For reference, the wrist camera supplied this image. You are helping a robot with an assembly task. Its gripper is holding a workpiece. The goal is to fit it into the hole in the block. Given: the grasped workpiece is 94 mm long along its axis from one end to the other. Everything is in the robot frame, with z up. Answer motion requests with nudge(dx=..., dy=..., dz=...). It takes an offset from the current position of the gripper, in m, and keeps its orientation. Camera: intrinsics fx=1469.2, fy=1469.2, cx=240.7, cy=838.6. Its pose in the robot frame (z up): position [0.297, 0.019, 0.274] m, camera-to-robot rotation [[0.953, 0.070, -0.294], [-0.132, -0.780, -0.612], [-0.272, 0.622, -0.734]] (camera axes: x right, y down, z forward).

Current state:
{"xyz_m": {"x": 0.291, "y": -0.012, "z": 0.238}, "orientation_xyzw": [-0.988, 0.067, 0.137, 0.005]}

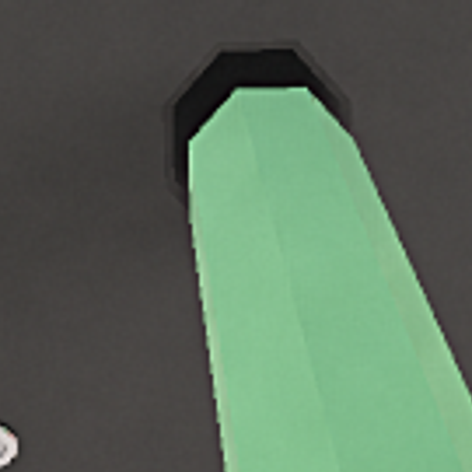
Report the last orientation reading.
[-0.988, 0.067, 0.137, 0.005]
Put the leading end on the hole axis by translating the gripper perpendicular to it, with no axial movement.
nudge(dx=0.000, dy=0.000, dz=0.000)
